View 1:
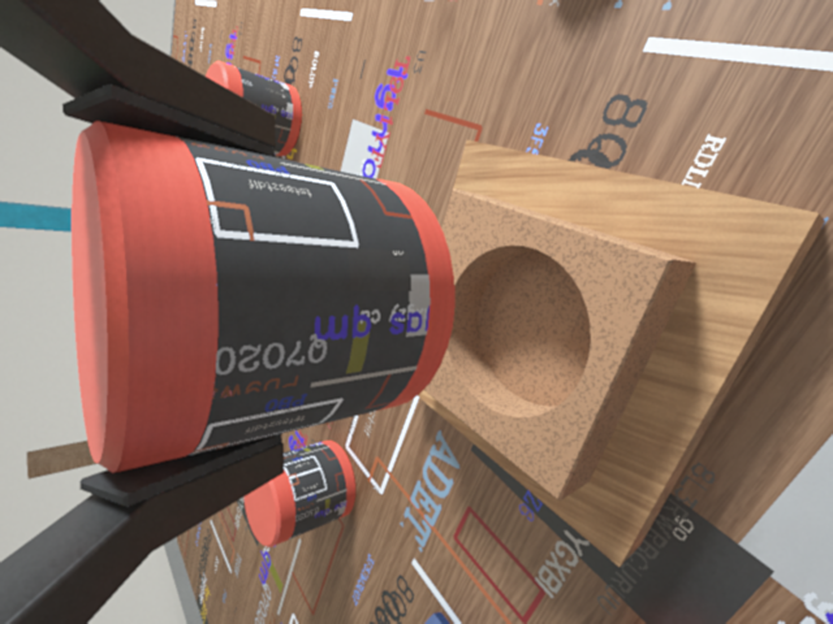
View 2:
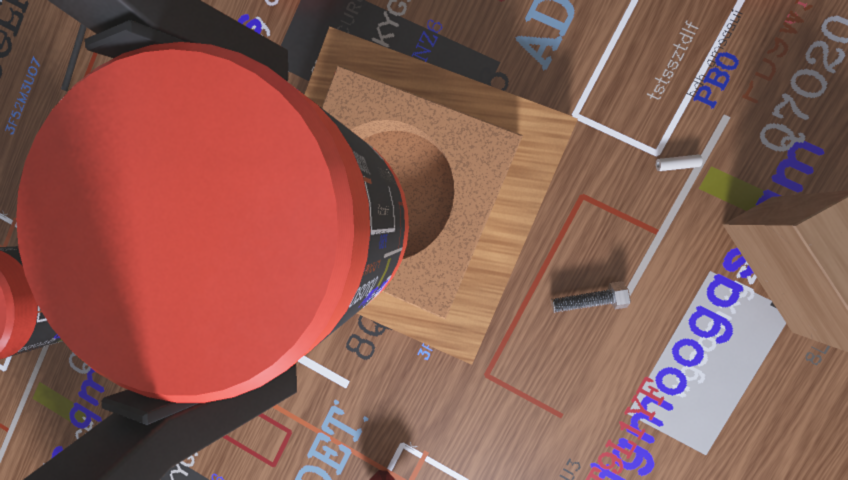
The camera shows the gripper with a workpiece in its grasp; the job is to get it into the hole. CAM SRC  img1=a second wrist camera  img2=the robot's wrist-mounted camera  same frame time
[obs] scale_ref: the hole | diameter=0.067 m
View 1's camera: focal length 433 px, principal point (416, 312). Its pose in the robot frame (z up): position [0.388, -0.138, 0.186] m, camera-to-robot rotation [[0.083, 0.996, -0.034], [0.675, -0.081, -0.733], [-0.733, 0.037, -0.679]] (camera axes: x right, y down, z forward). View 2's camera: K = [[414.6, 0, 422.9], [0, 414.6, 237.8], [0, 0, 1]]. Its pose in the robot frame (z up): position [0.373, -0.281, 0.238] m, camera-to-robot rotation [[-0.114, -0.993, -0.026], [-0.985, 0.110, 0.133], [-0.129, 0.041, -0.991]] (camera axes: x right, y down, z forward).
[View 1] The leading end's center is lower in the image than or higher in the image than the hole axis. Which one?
Higher

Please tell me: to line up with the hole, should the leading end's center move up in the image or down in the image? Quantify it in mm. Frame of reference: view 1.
14.2 mm down

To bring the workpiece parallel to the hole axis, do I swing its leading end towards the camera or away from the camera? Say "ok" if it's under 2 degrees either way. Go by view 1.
ok

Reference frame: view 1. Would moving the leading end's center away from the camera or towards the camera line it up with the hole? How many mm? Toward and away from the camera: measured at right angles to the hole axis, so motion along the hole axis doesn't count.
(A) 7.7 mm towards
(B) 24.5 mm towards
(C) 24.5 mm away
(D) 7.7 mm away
D

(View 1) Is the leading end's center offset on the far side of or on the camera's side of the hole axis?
Camera's side
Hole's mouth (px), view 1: (507, 331)
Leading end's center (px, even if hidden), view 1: (379, 295)
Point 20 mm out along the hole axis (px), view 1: (474, 335)
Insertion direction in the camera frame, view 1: [0.73, -0.04, 0.68]
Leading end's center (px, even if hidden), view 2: (315, 223)
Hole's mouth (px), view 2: (383, 191)
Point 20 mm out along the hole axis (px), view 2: (373, 188)
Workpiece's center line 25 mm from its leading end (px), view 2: (279, 224)
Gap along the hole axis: 68.0 mm
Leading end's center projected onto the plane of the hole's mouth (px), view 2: (370, 222)
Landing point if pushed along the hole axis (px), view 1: (521, 293)
